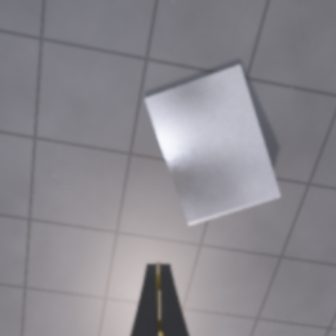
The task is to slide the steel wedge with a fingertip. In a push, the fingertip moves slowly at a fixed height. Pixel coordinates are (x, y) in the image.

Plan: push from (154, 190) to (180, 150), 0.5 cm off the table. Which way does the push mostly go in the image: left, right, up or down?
up

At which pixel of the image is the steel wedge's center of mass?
(217, 160)

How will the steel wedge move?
It slides, and turns clockwise by about 20° (seen from above).
